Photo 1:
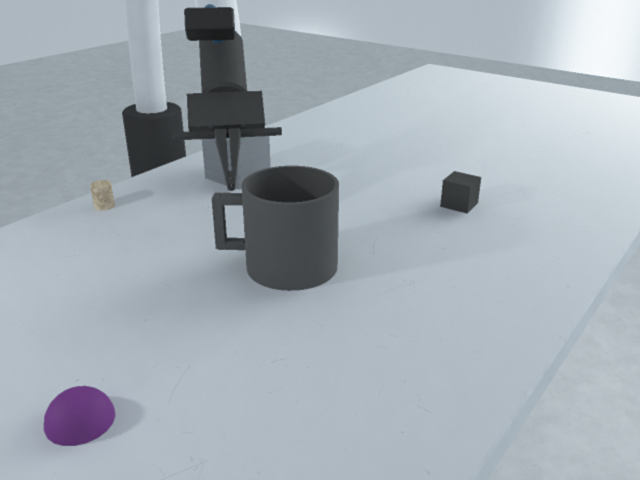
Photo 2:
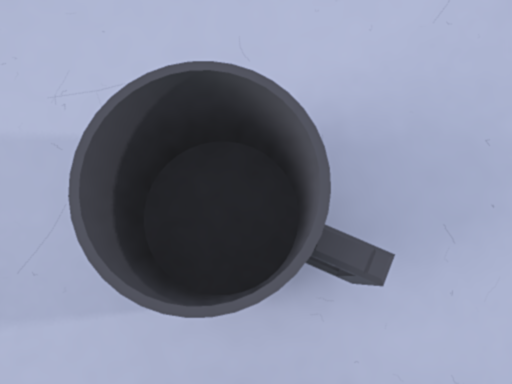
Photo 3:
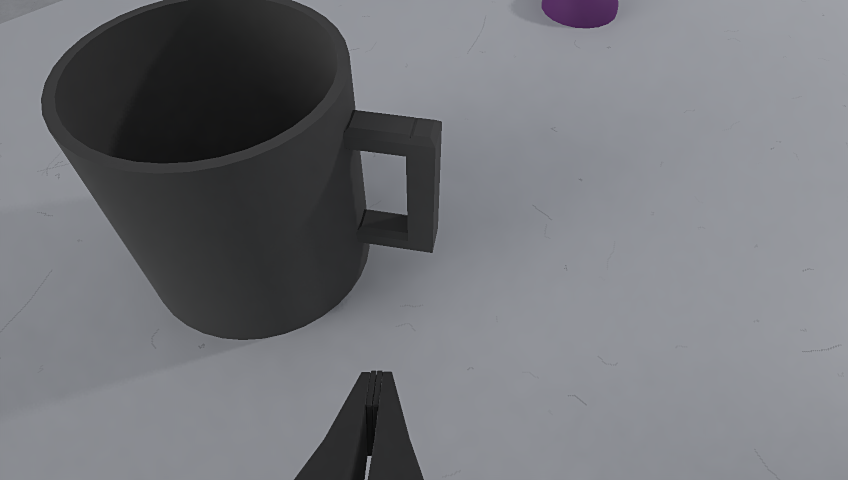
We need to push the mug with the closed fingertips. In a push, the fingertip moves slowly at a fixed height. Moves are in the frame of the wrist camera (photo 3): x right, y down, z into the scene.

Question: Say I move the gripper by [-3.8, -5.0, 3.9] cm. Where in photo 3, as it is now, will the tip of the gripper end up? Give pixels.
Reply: [270, 204]

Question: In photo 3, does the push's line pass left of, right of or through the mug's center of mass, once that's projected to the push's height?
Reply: Through it

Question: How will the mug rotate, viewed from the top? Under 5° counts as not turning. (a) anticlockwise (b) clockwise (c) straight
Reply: c
